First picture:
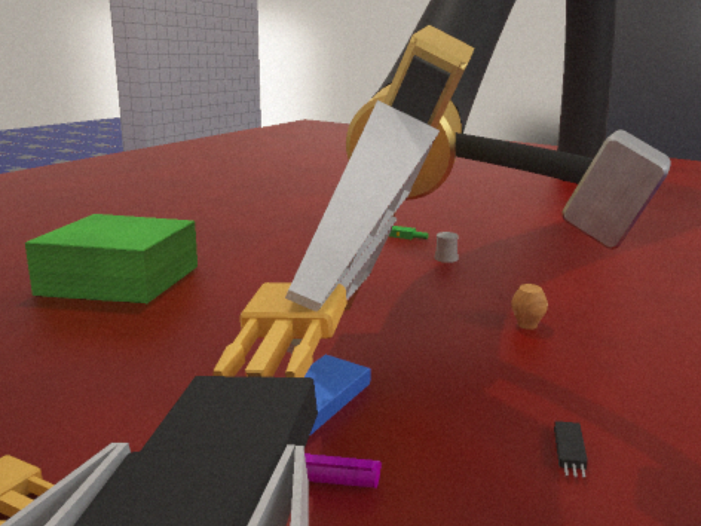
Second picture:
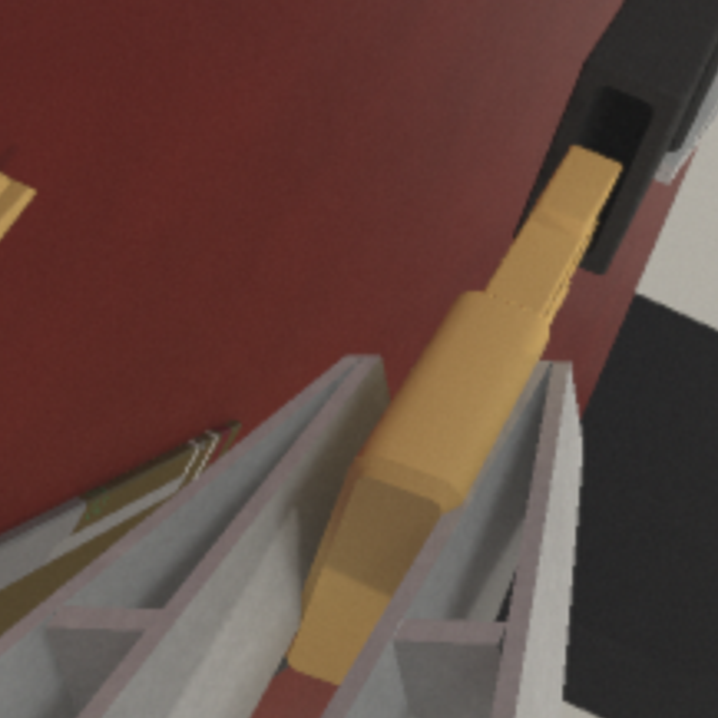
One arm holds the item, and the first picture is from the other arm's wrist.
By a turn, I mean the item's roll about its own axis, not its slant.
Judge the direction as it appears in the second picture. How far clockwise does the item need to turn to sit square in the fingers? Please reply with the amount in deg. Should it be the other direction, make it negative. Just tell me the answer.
-25.8
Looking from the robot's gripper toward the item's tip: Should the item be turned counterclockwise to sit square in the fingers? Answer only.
Yes
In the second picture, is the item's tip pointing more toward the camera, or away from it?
Away
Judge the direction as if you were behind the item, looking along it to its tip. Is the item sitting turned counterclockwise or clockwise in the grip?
Clockwise
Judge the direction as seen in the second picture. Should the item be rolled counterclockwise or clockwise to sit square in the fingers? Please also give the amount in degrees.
25.8 deg counterclockwise
